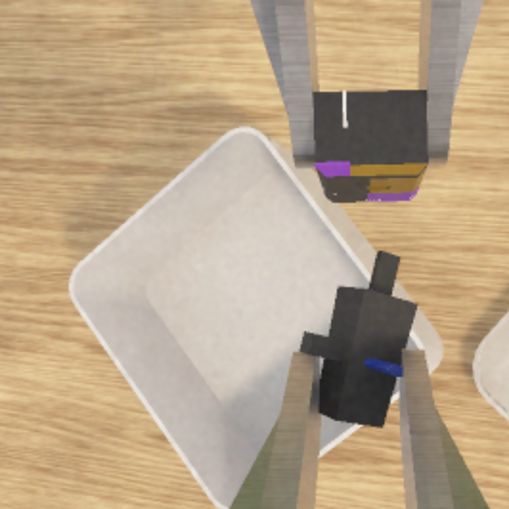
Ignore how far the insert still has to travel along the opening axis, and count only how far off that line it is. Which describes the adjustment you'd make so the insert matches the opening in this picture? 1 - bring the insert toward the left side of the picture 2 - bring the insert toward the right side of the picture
1

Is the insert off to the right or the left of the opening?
It's off to the right.

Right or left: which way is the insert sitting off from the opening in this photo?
right

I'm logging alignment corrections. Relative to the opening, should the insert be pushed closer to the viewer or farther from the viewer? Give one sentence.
It should be pushed closer to the viewer.

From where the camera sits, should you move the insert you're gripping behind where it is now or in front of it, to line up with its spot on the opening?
In front

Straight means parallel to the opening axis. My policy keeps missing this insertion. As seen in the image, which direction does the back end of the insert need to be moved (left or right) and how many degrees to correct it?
Right, 14.8 degrees

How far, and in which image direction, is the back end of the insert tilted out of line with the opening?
14.8° to the left
